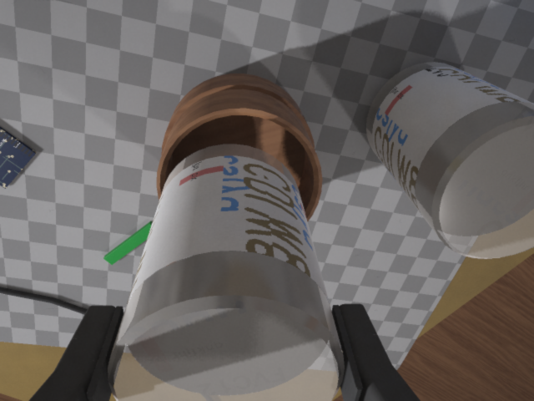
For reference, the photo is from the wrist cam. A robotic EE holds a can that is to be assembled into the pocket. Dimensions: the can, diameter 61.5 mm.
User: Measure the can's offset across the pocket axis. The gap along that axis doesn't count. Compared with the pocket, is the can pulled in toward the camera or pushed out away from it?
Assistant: Pushed out
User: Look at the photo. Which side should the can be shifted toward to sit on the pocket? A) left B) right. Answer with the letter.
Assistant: B
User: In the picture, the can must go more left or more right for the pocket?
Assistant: More right
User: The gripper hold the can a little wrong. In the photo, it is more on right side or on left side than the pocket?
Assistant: Left side
